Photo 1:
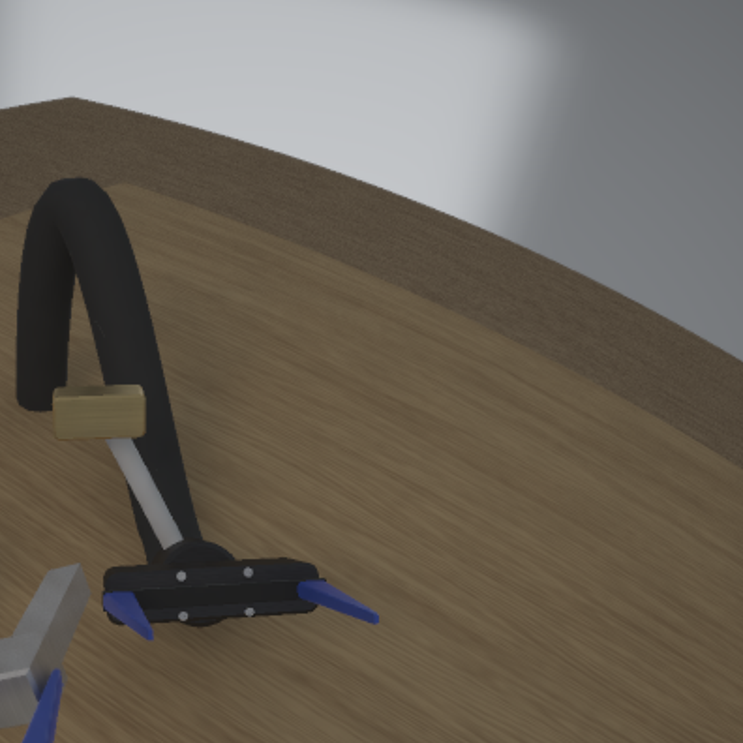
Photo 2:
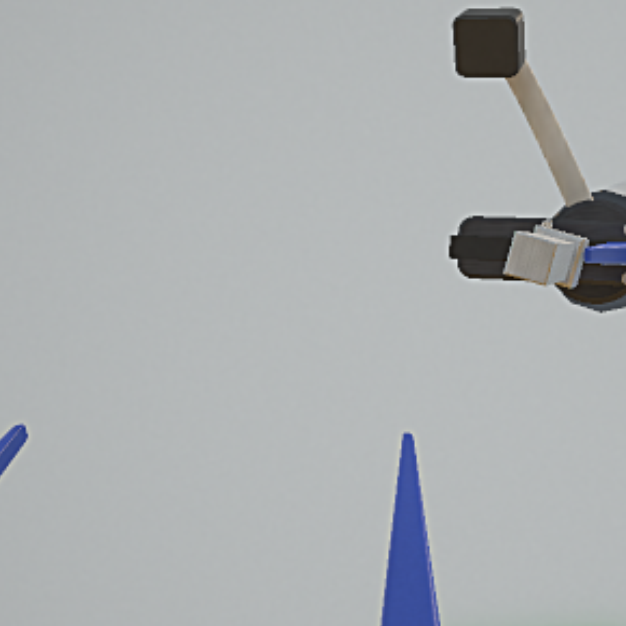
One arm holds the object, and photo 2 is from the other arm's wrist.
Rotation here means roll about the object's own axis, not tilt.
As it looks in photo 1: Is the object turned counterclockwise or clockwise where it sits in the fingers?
counterclockwise
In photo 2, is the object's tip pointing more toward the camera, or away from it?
toward
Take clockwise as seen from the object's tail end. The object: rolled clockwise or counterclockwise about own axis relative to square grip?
counterclockwise
